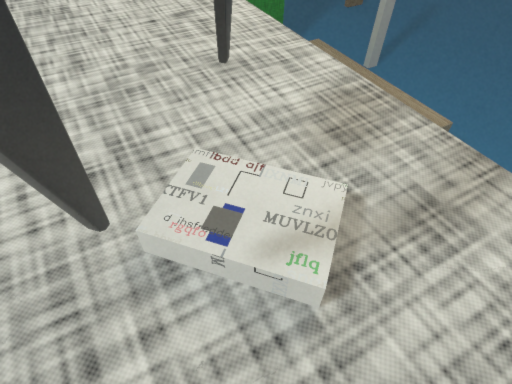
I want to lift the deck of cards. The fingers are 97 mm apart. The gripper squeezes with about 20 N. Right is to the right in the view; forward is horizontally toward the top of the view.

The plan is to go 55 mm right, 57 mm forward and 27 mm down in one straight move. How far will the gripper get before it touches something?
All the way
